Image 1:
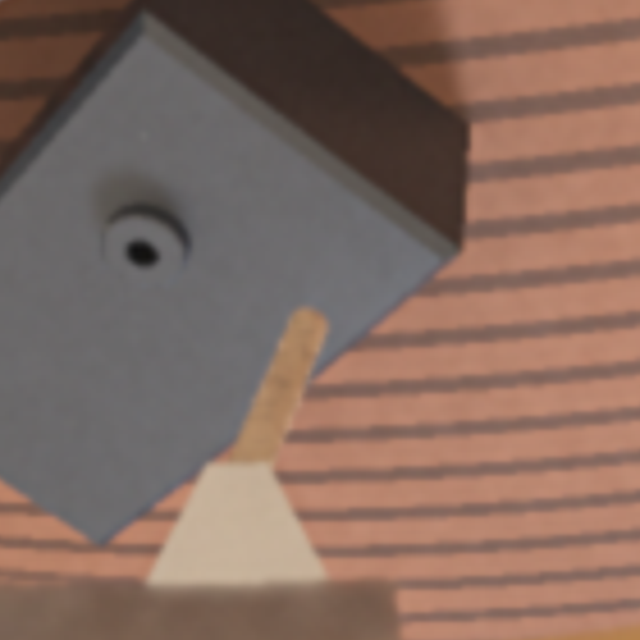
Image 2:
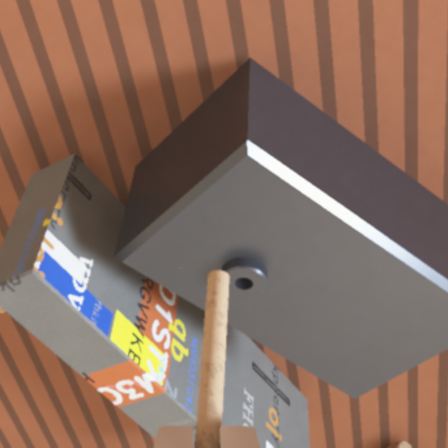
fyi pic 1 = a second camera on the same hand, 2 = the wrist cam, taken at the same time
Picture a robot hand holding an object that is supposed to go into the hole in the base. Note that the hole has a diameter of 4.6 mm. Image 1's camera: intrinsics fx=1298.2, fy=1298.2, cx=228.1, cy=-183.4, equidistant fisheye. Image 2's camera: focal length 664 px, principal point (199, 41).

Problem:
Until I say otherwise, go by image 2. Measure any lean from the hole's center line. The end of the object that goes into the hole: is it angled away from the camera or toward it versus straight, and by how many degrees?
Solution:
Toward the camera, 6°

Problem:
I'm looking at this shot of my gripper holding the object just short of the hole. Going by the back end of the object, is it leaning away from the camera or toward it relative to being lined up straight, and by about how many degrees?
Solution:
Away from the camera, 6°

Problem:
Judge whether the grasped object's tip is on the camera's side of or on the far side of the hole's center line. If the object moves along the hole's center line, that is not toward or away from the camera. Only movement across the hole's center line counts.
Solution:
camera's side
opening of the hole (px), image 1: (142, 253)
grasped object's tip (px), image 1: (309, 323)
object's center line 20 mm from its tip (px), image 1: (261, 439)
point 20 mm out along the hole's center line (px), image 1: (99, 347)
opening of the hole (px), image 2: (243, 283)
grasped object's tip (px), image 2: (218, 276)
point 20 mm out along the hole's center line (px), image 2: (241, 359)
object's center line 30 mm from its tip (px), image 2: (208, 434)
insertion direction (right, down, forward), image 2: [0.08, -0.52, 0.85]
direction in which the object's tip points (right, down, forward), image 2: [0.08, -0.61, 0.79]
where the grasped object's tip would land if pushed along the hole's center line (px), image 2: (223, 210)
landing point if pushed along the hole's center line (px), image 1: (330, 235)
